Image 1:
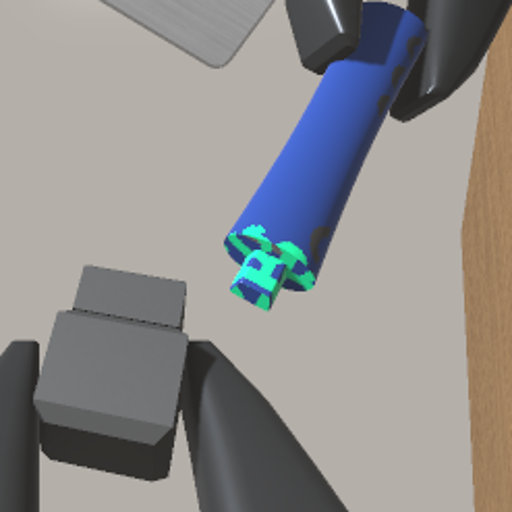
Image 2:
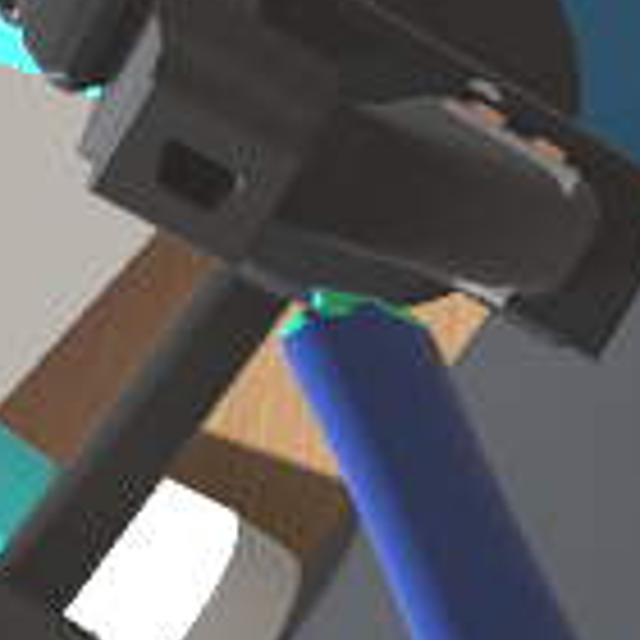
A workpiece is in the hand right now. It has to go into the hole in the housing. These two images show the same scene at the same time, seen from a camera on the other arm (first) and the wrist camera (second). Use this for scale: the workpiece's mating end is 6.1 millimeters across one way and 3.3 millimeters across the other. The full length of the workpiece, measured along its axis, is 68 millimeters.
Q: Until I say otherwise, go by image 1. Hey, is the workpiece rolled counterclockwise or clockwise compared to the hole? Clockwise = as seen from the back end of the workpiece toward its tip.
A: counterclockwise

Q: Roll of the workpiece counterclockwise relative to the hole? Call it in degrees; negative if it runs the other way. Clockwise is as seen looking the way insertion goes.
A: +11

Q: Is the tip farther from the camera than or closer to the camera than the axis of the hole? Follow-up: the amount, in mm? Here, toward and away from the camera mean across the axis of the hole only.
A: 4.0 mm closer

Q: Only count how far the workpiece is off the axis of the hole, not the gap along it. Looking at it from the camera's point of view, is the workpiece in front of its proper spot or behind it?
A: front

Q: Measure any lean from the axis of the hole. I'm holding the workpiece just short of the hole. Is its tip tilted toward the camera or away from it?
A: Toward the camera.

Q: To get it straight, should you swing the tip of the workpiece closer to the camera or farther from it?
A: farther
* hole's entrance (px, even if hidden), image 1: [135, 294]
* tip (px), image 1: [251, 295]
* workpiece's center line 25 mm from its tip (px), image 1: [312, 178]
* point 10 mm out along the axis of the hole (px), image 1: [147, 239]
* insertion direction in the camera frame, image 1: [-0.25, 0.74, -0.63]
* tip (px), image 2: [341, 305]
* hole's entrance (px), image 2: [194, 178]
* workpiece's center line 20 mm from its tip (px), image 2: [403, 439]
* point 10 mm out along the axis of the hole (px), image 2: [182, 228]
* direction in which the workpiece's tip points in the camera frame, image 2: [-0.25, -0.49, 0.84]
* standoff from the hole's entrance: 1.0 mm
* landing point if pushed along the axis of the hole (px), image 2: [341, 300]
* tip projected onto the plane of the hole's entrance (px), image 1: [250, 301]
